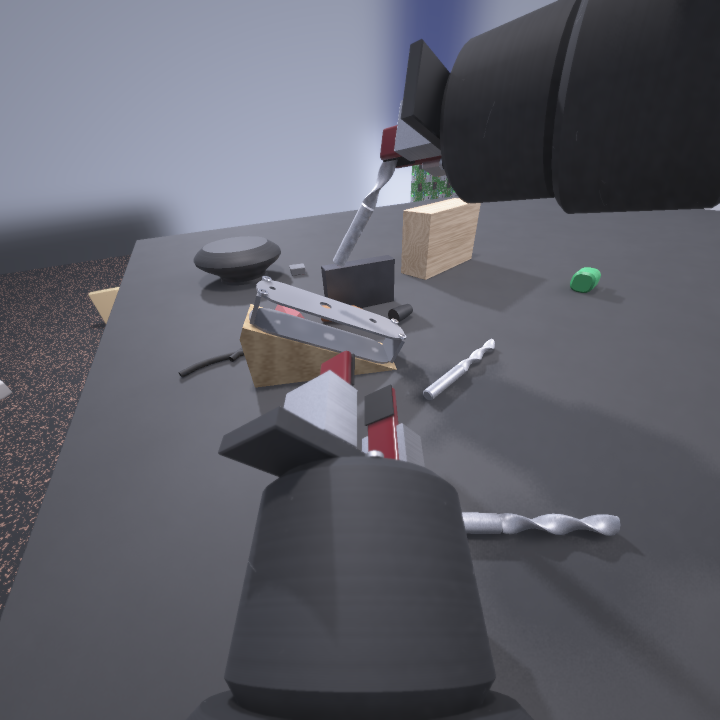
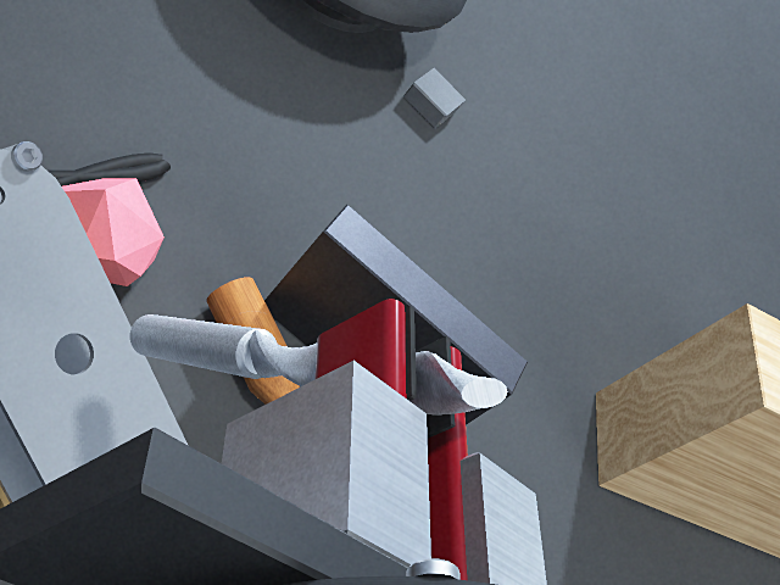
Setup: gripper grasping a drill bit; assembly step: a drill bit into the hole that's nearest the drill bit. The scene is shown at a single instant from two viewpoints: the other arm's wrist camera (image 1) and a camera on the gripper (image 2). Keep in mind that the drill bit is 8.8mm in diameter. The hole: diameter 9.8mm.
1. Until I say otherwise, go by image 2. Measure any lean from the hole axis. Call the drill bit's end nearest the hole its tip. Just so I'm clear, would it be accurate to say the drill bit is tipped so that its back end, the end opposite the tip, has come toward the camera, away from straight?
Yes
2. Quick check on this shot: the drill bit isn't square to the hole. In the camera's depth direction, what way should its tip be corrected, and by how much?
Toward the camera, 6°
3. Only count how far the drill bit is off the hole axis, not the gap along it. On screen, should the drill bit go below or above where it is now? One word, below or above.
below
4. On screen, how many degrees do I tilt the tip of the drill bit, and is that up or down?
8°, down
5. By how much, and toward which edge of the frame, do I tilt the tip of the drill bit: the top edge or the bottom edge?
8° toward the bottom edge
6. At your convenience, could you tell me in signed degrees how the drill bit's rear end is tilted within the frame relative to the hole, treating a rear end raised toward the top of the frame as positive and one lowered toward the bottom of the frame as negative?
-8°
